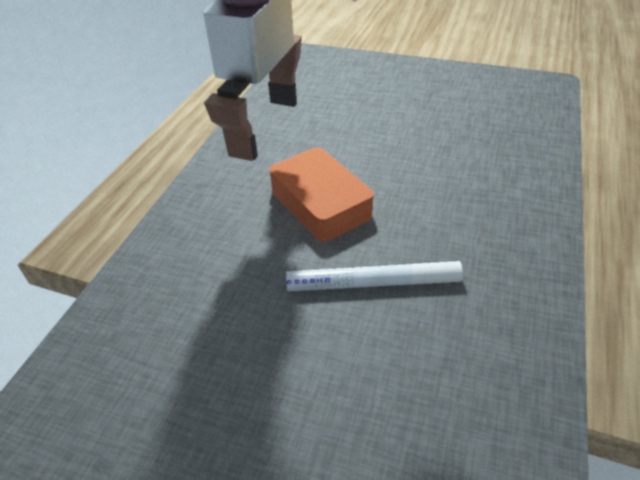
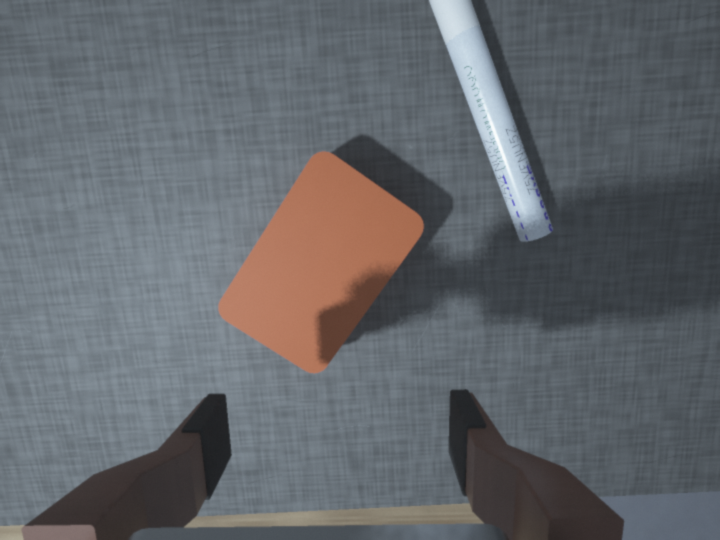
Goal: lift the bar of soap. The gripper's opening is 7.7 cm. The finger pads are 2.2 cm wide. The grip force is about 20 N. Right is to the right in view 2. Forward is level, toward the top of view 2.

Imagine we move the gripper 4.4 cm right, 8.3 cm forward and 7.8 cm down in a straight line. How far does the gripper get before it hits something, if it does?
About 8.6 cm
